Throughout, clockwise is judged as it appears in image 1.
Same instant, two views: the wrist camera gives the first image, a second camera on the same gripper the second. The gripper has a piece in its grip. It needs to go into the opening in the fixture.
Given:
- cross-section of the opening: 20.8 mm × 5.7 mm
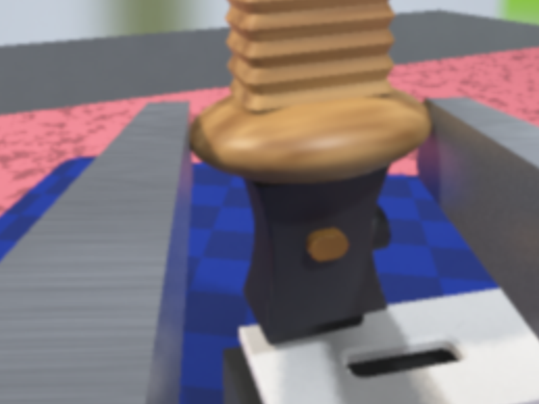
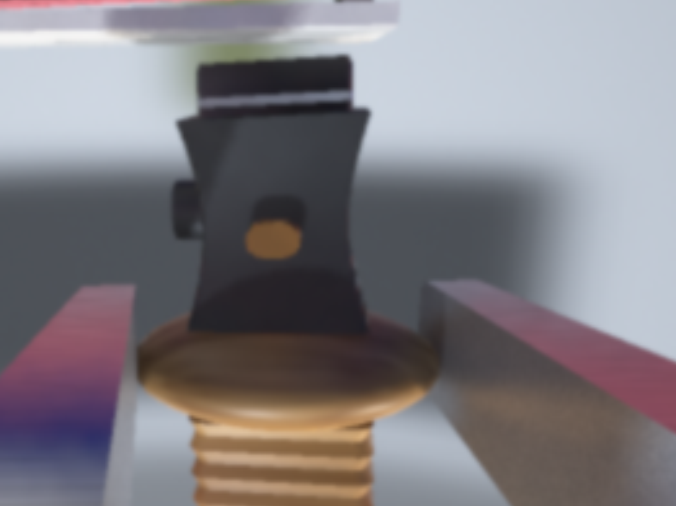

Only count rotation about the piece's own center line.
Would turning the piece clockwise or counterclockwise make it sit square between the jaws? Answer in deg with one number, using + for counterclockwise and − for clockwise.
-12.7

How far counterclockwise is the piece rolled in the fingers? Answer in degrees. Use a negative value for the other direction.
12.7
